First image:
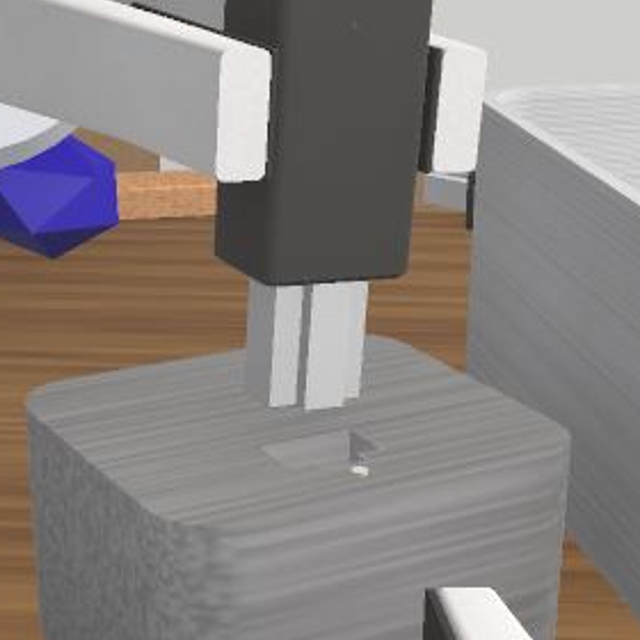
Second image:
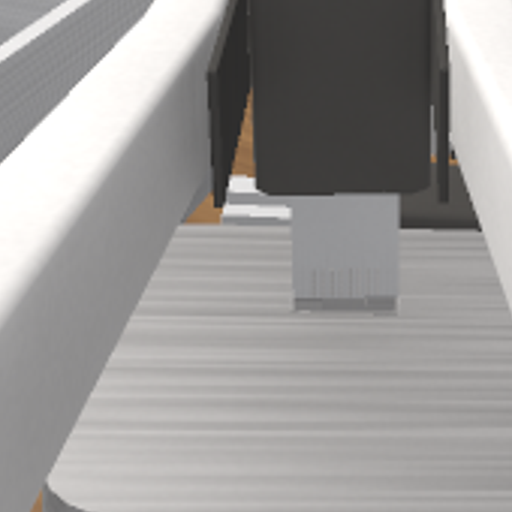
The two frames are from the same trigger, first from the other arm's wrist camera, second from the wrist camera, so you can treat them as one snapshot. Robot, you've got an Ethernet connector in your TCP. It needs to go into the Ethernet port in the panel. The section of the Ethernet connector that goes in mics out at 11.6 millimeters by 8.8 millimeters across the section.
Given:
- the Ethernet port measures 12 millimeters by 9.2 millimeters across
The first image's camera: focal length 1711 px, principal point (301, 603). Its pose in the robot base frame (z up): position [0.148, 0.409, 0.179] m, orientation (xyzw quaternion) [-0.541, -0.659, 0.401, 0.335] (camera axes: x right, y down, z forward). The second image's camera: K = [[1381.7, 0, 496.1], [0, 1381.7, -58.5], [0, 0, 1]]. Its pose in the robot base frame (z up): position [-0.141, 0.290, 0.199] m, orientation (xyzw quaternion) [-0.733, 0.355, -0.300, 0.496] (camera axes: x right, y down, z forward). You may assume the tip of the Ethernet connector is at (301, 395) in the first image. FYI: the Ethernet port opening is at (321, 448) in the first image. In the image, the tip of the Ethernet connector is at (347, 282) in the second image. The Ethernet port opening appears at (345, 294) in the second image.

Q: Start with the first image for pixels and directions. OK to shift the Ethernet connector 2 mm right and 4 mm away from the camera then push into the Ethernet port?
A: Not yet. That move goes the wrong way. Tilt the Ethernet connector's back end 3° left, pivoting on its leading end. Shift the Ethernet connector 2 mm right and 4 mm toward the camera. Then guide it straight in.
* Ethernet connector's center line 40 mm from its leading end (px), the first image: (325, 34)
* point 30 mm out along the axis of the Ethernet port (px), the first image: (324, 186)
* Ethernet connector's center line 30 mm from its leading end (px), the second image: (343, 38)
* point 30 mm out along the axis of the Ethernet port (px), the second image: (360, 61)
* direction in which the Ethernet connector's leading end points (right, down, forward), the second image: [-0.02, 0.94, 0.33]
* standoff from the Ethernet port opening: 5 mm
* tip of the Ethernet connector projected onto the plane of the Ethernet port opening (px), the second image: (344, 319)
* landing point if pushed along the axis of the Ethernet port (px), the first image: (300, 434)
